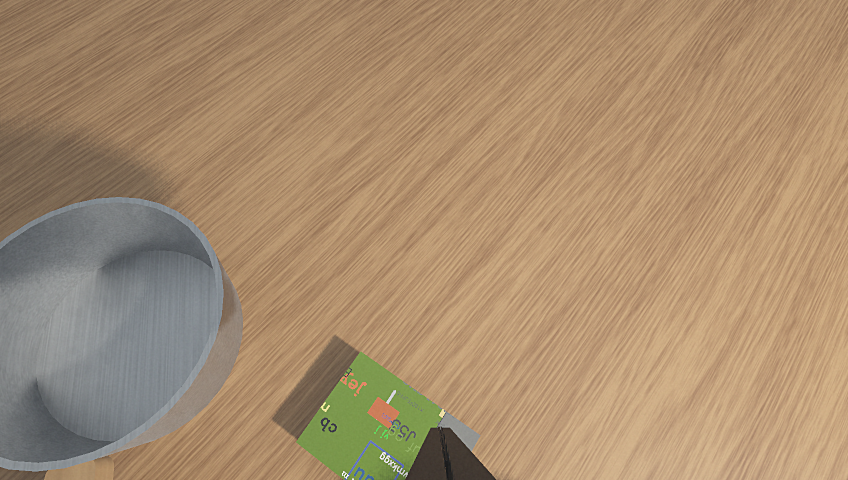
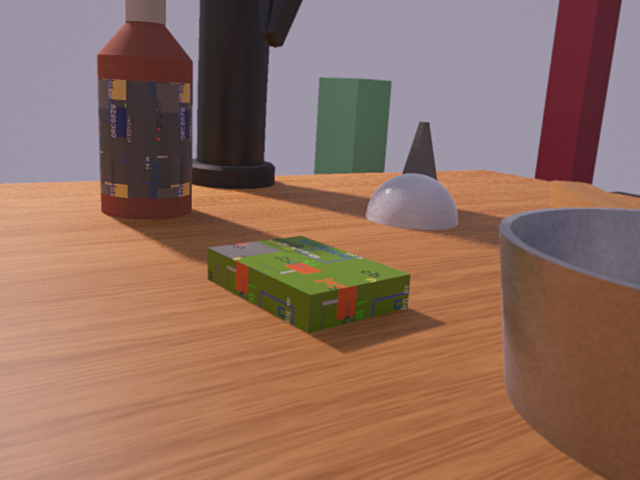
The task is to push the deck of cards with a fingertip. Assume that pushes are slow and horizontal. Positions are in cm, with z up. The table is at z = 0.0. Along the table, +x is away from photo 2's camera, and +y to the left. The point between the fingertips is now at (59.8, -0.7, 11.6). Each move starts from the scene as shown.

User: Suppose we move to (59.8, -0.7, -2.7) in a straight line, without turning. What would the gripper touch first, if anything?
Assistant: The deck of cards

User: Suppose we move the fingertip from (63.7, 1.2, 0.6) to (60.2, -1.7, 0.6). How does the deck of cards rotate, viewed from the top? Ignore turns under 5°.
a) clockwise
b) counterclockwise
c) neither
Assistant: c

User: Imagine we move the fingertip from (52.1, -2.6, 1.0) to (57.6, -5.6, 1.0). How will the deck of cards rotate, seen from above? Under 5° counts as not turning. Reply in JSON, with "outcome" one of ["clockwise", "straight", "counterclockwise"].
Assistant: {"outcome": "counterclockwise"}

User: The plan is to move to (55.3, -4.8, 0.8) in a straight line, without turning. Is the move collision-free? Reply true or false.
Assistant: false

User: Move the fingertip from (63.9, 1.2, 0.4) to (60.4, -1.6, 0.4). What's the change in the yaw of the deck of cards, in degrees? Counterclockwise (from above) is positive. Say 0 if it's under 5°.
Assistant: 0
